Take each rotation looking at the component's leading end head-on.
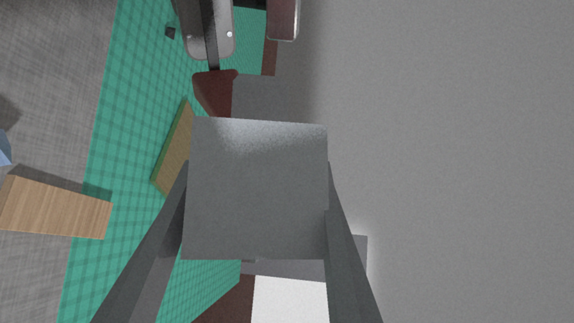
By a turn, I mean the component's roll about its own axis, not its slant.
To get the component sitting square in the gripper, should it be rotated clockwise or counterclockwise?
Clockwise
